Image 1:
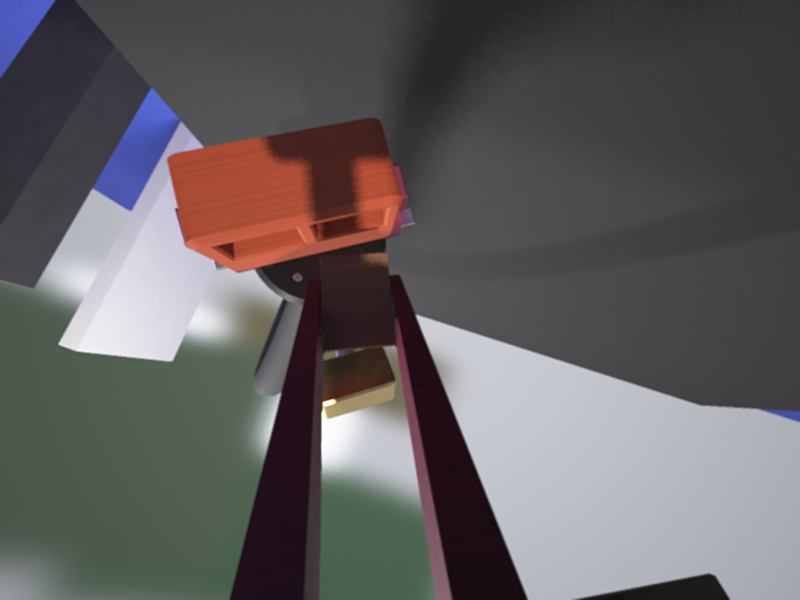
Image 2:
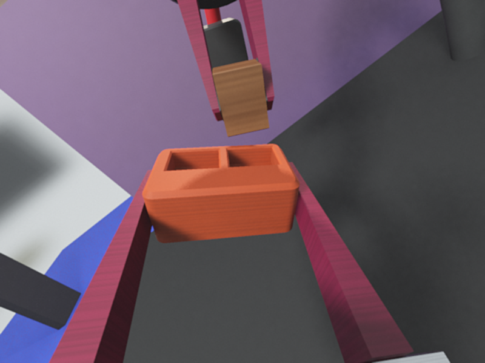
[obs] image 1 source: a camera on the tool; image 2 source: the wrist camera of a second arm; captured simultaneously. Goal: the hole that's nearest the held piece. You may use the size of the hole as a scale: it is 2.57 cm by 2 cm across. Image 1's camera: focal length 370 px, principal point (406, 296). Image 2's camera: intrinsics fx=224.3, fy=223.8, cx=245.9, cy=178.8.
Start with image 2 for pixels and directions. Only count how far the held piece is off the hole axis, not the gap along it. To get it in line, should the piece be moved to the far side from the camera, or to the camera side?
To the camera side, 7 mm.

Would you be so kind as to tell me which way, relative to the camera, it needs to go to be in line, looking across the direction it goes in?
Toward the camera

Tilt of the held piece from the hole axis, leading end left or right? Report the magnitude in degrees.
10 deg right

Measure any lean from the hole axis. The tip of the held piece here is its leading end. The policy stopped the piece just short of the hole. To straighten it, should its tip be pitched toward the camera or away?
Its tip should be pitched toward the camera.

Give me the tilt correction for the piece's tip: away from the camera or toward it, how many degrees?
Toward the camera, 2°

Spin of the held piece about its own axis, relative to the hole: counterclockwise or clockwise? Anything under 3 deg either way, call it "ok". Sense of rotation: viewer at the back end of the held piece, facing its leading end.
ok

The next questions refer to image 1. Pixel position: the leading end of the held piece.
(353, 258)

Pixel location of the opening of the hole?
(351, 225)

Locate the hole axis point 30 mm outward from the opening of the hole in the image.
(372, 306)

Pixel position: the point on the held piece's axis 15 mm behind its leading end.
(357, 302)

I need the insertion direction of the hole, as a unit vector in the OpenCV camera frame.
[-0.26, -0.96, 0.08]

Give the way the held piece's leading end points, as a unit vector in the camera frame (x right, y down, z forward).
[-0.08, -0.99, 0.09]

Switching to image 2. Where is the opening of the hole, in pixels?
(252, 155)

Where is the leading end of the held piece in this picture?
(246, 127)

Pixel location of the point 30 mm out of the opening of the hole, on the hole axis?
(253, 98)

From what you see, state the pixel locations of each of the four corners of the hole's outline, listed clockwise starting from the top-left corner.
(227, 148), (271, 146), (280, 163), (229, 166)

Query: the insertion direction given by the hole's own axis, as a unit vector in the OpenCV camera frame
[-0.01, 0.83, 0.56]

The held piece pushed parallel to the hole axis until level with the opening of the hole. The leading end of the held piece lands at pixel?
(246, 149)

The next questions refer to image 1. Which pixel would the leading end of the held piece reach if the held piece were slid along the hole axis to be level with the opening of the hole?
(344, 221)
